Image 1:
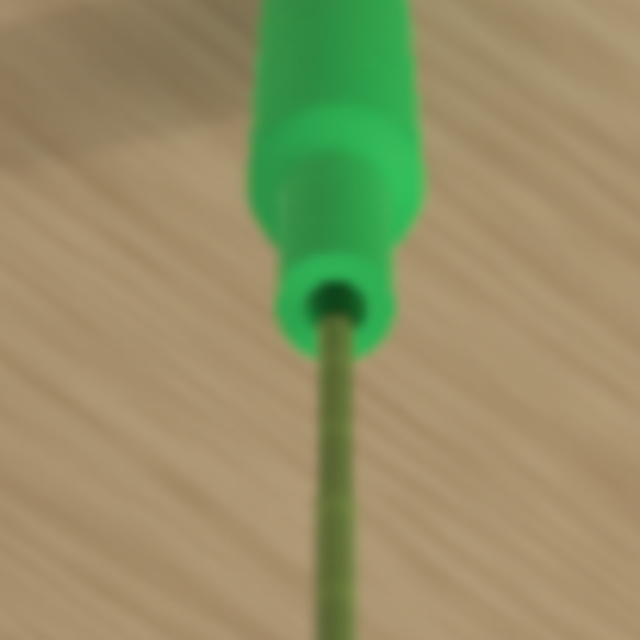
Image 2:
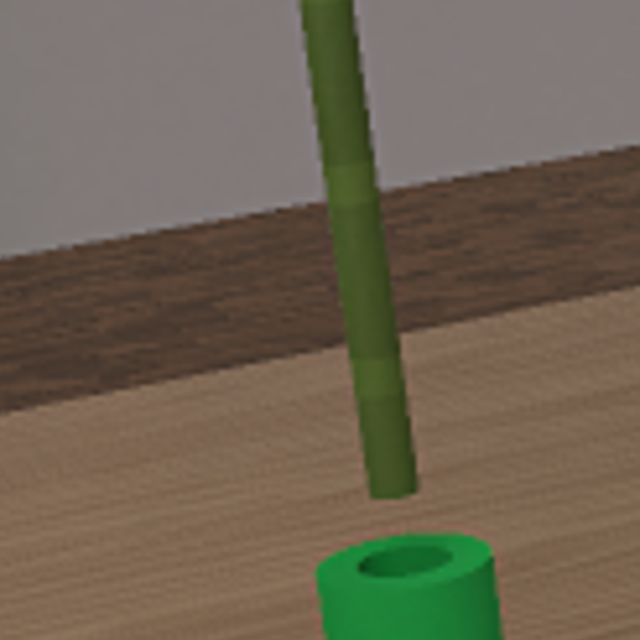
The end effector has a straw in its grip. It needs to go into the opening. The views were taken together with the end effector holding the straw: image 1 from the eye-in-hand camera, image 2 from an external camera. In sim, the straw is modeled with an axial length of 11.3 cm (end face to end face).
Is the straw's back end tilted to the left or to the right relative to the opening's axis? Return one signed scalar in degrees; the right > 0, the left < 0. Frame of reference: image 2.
0.0

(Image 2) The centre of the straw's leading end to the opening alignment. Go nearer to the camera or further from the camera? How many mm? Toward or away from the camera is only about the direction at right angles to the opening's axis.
0.0 mm
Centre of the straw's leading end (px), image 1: [335, 331]
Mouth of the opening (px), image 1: [335, 309]
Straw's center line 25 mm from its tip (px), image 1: [335, 436]
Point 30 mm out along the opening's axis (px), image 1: [335, 431]
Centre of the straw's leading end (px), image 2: [394, 492]
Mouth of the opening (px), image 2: [404, 561]
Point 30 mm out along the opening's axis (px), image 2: [354, 208]
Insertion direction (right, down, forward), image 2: [0.08, 0.94, 0.34]
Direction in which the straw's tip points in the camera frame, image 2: [0.08, 0.94, 0.34]
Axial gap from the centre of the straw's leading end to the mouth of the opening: 6.1 mm
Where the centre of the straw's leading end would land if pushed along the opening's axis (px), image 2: [404, 561]
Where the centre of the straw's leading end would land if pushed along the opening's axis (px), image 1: [335, 309]
